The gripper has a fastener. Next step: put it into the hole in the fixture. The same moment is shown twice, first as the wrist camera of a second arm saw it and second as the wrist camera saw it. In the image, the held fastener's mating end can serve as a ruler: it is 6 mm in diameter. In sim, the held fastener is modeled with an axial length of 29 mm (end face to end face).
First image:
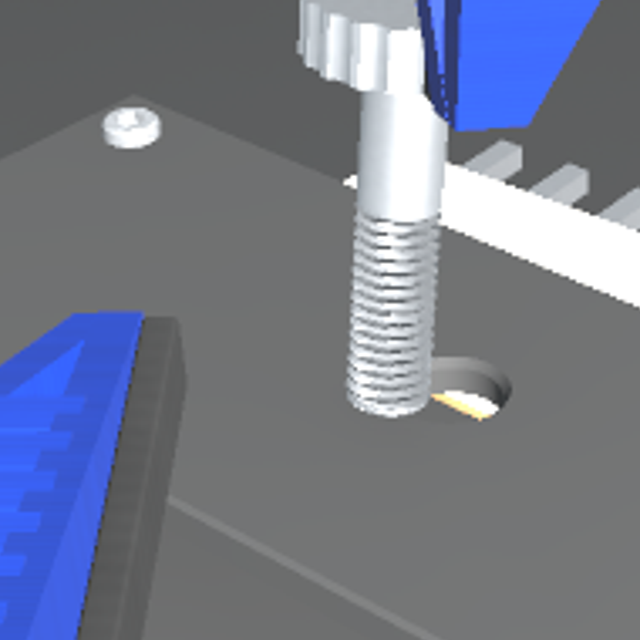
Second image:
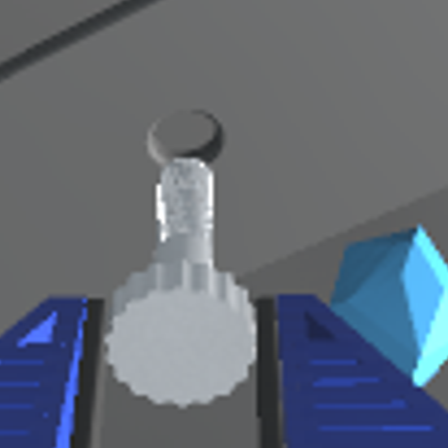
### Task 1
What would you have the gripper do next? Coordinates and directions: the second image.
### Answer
Swing the fastener's back end 4.2 degrees right and 7.6 degrees to the far side, pivoting on its tip. Move the fastener 4.9 mm to the near side. Then guide it straight in.
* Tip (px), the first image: x=387, y=398
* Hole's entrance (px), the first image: x=451, y=389
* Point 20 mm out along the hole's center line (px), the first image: x=445, y=141
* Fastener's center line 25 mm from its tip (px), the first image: x=408, y=61
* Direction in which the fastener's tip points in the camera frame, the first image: [-0.09, 0.88, 0.46]
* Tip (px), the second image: x=186, y=178
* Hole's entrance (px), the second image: x=185, y=140
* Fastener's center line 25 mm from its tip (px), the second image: x=181, y=319
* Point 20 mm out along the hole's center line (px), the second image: x=198, y=267
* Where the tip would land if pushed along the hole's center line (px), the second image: x=186, y=175
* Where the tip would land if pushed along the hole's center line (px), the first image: x=387, y=404

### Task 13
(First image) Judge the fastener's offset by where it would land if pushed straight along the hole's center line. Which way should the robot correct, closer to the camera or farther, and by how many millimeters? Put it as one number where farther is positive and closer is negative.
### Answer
+1.7 mm

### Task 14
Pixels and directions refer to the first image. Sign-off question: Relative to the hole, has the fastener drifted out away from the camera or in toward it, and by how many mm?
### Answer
In toward the camera, 1.7 mm
